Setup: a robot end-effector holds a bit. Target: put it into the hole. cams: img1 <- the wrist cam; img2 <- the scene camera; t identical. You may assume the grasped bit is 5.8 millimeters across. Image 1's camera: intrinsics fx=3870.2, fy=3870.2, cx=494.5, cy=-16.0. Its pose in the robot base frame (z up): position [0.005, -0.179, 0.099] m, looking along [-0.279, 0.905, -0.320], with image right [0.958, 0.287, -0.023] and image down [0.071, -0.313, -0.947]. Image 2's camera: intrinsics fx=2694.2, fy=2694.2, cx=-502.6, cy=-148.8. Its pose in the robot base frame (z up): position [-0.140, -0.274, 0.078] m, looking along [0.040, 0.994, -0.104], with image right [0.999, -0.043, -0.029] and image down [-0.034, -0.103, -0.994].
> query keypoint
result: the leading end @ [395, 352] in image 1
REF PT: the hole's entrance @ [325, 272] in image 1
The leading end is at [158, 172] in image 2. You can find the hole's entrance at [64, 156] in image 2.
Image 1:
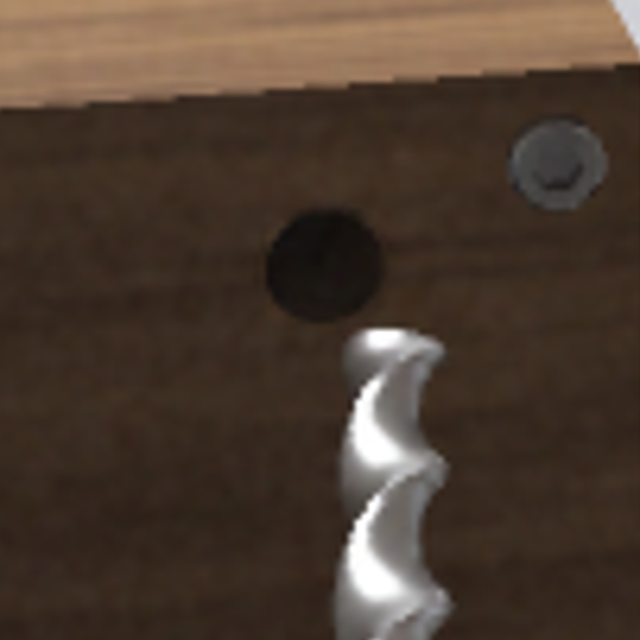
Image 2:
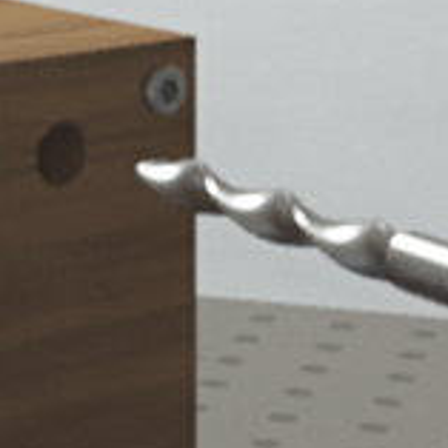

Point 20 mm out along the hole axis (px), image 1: [365, 416]
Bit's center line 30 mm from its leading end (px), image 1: [393, 611]
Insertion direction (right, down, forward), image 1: [-0.15, -0.31, 0.94]
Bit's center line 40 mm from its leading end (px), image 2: [405, 259]
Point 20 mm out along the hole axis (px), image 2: [189, 190]
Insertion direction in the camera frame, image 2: [-0.46, -0.08, 0.88]
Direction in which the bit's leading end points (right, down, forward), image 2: [-0.35, -0.09, 0.93]
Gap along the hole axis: 12 mm
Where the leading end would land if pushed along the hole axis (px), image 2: [83, 152]
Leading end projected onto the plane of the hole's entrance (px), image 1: [370, 267]
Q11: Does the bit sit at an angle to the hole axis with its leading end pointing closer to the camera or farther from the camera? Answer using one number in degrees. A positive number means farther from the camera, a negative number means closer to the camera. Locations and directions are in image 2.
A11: 6.8
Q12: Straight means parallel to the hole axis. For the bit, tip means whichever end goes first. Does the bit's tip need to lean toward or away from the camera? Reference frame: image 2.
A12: It needs to lean toward the camera.
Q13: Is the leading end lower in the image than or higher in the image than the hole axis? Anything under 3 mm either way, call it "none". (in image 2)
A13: none
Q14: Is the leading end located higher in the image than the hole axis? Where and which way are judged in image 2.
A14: Yes
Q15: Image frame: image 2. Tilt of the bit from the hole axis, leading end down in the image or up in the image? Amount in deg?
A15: Up, 2.6°
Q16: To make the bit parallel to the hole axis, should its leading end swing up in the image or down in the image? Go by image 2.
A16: Down
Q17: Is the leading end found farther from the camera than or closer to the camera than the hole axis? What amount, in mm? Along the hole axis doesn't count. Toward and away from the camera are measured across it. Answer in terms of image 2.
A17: Farther, 2 mm
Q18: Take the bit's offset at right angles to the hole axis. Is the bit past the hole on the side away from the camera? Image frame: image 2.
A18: Yes
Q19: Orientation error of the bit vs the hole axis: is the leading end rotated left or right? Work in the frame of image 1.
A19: Right
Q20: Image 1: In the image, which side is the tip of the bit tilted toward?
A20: Right
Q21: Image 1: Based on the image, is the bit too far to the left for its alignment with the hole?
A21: No
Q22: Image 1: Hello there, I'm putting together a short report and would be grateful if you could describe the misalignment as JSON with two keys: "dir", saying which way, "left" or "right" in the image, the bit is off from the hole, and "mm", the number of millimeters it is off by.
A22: {"dir": "right", "mm": 3}
